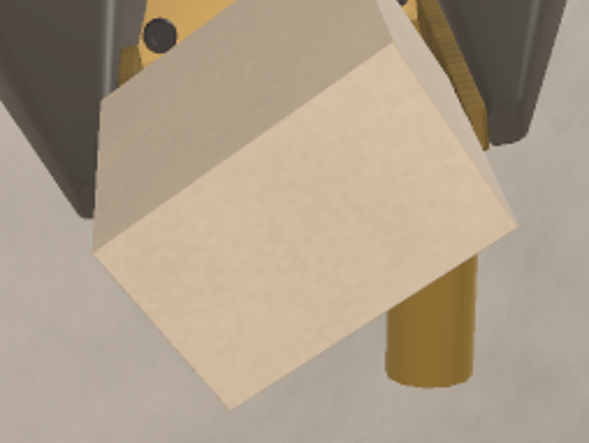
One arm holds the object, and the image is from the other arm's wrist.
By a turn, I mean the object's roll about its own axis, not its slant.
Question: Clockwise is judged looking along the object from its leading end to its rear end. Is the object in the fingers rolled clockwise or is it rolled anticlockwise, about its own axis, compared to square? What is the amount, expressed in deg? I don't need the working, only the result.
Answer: 26° anticlockwise
